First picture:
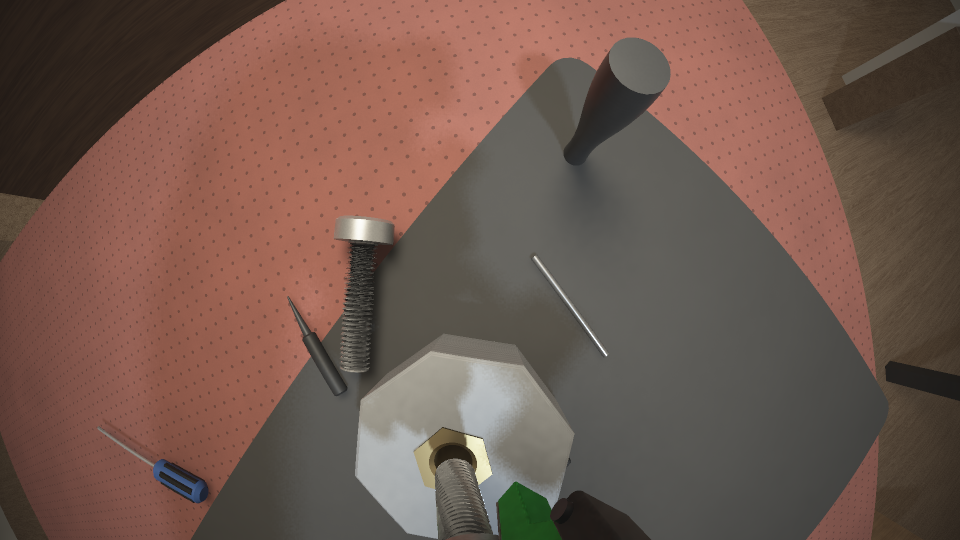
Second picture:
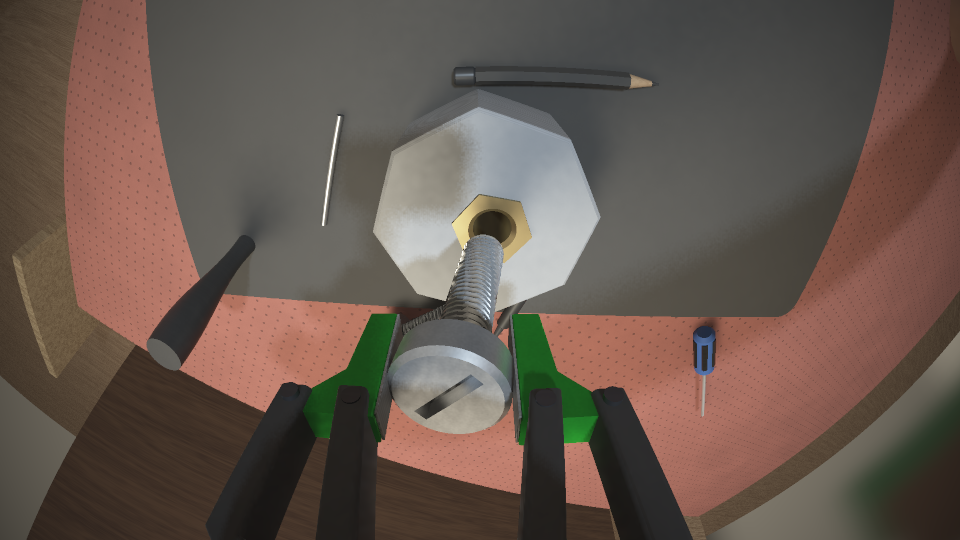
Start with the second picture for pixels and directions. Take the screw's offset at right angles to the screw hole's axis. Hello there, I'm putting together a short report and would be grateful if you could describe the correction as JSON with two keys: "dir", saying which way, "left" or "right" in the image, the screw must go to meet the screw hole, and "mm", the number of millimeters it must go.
{"dir": "right", "mm": 4.0}
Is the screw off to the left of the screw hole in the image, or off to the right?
It's off to the left.
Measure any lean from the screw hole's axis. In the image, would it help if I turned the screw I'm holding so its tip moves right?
No
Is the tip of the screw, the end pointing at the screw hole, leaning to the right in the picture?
Yes
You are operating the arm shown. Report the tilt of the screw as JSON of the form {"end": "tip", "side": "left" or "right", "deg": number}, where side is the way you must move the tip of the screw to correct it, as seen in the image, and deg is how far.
{"end": "tip", "side": "left", "deg": 7}
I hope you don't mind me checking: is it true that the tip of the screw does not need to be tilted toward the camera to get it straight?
No
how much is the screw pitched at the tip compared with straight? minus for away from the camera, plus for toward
-5°
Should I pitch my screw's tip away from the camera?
No.
